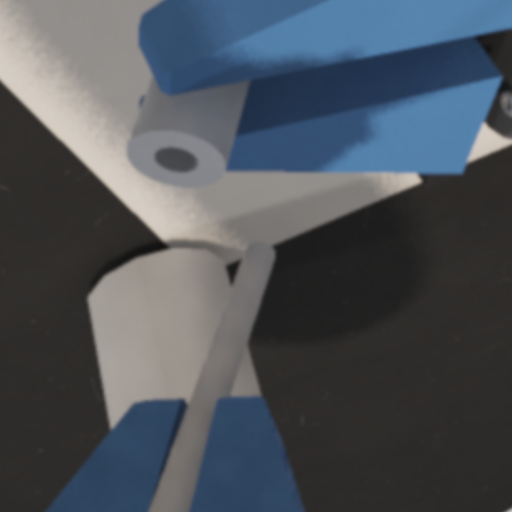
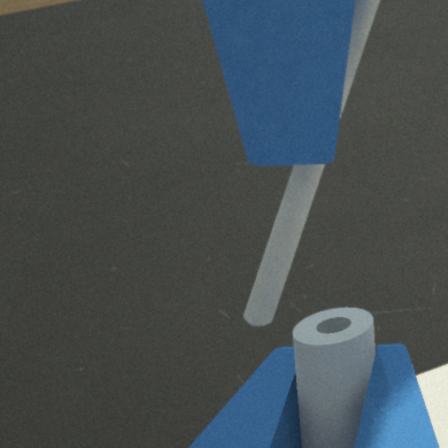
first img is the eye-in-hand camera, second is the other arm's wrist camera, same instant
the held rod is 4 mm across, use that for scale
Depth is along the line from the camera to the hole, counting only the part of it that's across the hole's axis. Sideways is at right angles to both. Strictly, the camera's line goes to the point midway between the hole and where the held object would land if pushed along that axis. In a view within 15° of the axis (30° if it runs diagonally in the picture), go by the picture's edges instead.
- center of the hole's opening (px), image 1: x=176, y=160
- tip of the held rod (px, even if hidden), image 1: x=261, y=250
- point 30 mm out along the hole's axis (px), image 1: x=105, y=381
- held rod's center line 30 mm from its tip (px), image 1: x=198, y=431
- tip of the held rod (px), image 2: x=256, y=321
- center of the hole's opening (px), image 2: x=333, y=325
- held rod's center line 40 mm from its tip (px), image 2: x=341, y=67
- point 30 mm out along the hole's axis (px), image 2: x=321, y=155
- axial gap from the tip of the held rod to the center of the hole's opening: 7.7 mm
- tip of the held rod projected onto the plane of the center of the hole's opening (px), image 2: x=261, y=369
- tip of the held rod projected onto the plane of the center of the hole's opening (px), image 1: x=272, y=201
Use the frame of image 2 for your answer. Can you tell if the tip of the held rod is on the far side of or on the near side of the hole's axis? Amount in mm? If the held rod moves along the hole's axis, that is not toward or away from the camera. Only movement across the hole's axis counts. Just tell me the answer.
near side, 9.8 mm
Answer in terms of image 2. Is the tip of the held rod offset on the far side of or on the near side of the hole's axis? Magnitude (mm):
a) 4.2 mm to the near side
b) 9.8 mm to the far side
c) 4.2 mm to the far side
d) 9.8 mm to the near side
d
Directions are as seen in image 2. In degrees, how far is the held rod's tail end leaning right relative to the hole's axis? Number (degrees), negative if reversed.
+20.6
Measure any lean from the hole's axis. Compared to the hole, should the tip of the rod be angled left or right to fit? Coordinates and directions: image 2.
Right.
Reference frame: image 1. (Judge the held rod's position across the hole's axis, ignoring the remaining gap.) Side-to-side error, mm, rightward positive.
14.0 mm
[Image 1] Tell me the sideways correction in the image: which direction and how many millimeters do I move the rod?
Left, 14.0 mm
